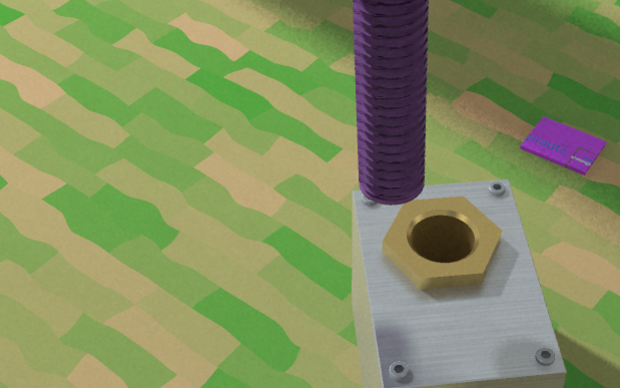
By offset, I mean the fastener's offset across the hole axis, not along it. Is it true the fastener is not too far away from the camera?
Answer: Yes

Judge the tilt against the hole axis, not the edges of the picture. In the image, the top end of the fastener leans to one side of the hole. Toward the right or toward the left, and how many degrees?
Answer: Toward the left, 2.1°

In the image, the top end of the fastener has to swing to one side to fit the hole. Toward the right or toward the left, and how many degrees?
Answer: Toward the right, 2.1°

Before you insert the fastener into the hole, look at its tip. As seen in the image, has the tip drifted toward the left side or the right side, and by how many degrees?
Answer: The right side, 2.1 degrees

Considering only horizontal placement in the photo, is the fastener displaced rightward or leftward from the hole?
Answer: It's displaced leftward.

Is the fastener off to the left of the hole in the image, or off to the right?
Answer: It's off to the left.

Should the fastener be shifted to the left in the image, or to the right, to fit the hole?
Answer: It should be shifted to the right.

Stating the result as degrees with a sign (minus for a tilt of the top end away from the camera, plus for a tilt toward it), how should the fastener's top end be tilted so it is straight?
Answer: +1.9°

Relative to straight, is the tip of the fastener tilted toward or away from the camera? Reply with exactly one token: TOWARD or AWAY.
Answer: TOWARD
